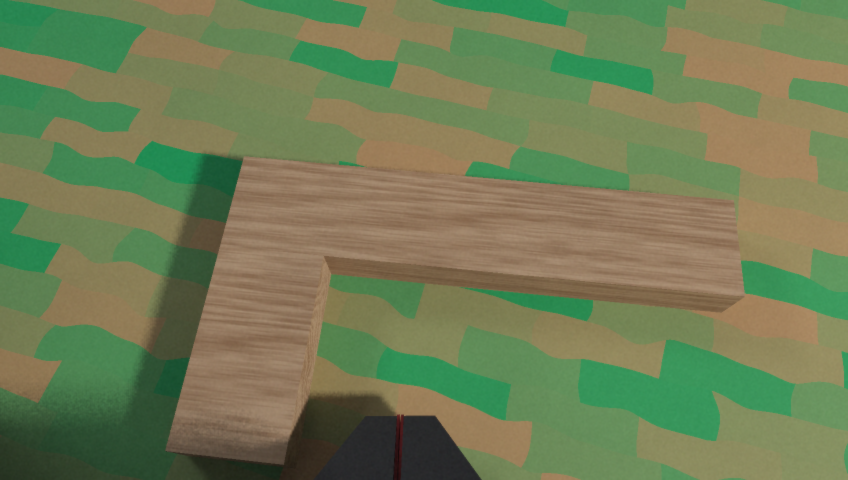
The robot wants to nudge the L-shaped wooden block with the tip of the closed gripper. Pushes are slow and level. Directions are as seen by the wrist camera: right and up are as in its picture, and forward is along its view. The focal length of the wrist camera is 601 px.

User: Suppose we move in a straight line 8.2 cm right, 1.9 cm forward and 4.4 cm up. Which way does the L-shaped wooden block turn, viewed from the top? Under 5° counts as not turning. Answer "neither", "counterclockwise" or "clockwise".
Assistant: counterclockwise

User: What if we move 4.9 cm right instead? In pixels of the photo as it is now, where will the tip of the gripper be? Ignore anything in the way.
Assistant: (609, 435)

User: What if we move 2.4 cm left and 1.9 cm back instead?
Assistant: (277, 468)

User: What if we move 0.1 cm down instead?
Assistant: (401, 441)

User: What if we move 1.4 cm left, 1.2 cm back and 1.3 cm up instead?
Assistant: (334, 394)

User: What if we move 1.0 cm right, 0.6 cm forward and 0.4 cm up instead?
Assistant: (442, 408)
